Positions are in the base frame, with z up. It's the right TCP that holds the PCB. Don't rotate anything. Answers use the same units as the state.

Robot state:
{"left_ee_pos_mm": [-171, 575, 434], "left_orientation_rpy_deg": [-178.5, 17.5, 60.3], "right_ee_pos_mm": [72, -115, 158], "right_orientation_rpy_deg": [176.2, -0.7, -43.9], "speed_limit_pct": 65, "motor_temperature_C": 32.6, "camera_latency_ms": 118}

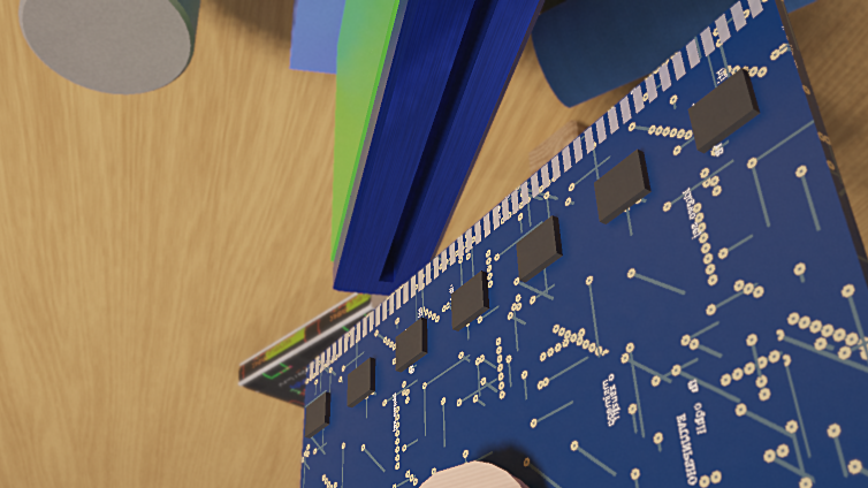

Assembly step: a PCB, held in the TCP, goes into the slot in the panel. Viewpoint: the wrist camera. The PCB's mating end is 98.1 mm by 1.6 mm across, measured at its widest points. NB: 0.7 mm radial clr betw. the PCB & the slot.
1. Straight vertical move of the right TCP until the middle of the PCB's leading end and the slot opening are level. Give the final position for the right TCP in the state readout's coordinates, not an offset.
[72, -115, 141]
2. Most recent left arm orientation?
[-178.5, 17.5, 60.3]
